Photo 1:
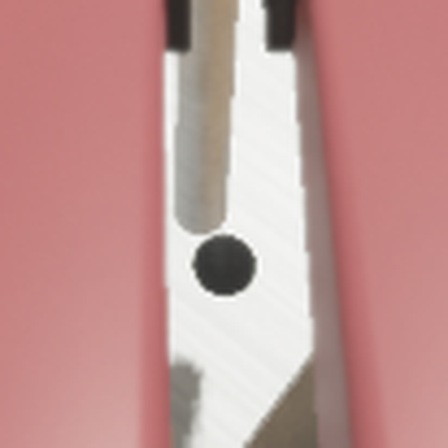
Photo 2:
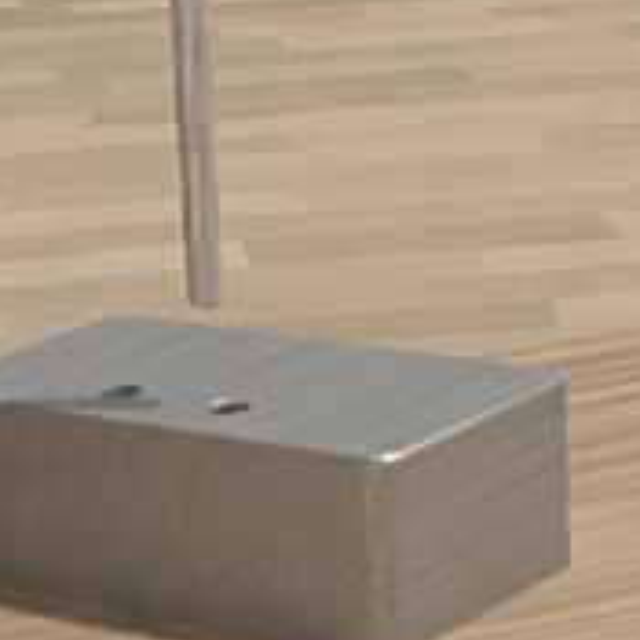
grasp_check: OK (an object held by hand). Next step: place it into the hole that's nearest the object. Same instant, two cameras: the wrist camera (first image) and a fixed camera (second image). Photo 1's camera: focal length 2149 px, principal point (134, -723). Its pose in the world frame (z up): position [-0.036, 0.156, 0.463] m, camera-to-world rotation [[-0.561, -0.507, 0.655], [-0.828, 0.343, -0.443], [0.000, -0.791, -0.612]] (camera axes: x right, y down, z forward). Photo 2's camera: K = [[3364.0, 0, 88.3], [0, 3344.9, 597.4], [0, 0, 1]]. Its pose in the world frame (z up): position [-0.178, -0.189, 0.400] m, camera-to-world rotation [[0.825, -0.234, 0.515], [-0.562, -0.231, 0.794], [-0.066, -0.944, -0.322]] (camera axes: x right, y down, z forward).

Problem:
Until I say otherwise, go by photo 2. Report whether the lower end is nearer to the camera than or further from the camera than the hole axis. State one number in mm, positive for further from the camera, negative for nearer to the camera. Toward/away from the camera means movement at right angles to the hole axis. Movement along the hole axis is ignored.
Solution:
2

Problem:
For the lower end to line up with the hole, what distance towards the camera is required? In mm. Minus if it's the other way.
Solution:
2

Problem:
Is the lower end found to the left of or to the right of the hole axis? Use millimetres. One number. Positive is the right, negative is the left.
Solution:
-2

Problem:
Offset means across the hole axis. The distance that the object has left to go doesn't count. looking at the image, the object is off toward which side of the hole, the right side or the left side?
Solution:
the left side
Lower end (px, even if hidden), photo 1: (199, 213)
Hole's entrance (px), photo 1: (224, 264)
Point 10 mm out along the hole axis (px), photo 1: (227, 197)
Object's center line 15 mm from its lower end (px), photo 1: (204, 101)
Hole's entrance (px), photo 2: (229, 407)
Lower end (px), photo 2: (205, 306)
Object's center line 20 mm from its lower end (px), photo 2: (195, 127)
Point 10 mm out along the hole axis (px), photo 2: (224, 320)
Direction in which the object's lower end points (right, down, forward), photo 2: [0.07, 0.94, 0.33]
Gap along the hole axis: 11 mm
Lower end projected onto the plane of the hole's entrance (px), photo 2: (211, 403)
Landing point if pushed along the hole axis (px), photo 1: (197, 288)
